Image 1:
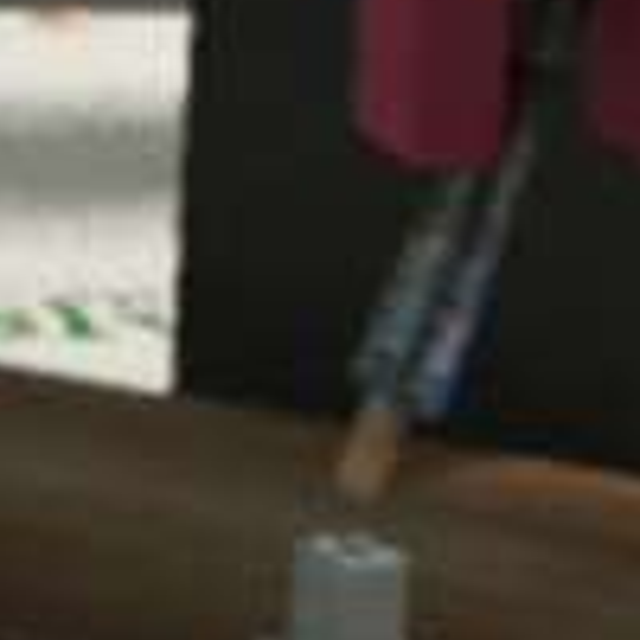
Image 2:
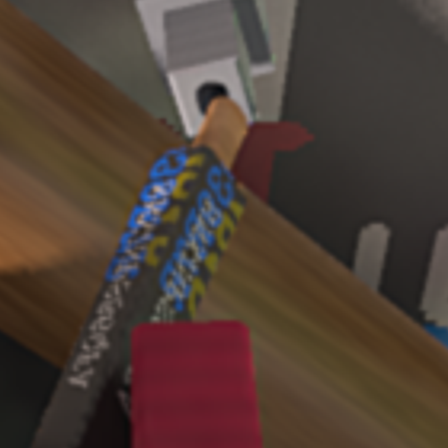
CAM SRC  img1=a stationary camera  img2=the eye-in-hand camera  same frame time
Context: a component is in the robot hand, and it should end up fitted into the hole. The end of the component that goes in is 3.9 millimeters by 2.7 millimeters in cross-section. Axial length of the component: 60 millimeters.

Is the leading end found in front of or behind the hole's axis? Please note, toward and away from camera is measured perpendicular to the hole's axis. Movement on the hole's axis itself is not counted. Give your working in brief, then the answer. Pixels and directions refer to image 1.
Image 1: leading end at (353, 493), hole at (351, 548)
Image 2: leading end at (230, 113), hole at (213, 100)
Let g be the gap along the axis, d the offset away from image 1's camera, and s the offset to the right in image 1
s ≈ -0.1 mm
In image 1 it looks 4.5 mm out along the axis: 0.97 g + 0.25 d = 4.5
In image 2 it looks 1.3 mm out along the axis: 0.63 g + 0.71 d - 0.31 s = 1.3
Solving: g = 5.4 mm, d = -3.0 mm
=> in front
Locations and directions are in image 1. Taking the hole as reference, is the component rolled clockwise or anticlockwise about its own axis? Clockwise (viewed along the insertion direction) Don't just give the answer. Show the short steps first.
Across its leading end, its midline runs from (337, 485) to (370, 501)
Matched to the hole, that would run from (341, 486) to (365, 499)
So it's rolled about 17° anticlockwise
=> anticlockwise
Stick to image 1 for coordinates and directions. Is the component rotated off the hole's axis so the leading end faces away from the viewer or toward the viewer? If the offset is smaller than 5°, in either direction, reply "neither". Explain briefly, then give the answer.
If it were straight, the component would be seen about 76° from end-on
It's seen about 86° from end-on
Its back end leans 86 - 76 = 10° away from the viewer, so its leading end points toward the viewer
=> toward
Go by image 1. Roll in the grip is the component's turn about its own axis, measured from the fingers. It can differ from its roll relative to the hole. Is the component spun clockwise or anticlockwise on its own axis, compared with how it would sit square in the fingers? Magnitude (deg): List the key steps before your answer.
Across its leading end, its midline runs from (337, 485) to (370, 501)
Square in the fingers, that would run from (347, 488) to (360, 497)
So it's rolled about 33° anticlockwise
=> anticlockwise, 33°
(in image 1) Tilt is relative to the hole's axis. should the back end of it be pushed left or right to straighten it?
left
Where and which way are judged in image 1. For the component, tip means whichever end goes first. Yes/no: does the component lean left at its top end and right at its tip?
no
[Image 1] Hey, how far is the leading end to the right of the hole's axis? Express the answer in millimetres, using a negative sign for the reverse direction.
-0.1
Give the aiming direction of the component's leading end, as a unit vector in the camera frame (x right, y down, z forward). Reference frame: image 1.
[-0.38, 0.93, -0.03]
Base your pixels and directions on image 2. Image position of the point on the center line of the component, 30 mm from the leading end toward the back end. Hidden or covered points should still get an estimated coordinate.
(110, 381)
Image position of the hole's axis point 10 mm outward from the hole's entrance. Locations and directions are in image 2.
(221, 175)
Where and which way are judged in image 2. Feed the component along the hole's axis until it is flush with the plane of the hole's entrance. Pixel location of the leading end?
(225, 73)
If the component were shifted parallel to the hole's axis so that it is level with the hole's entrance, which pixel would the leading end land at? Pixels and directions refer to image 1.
(350, 557)
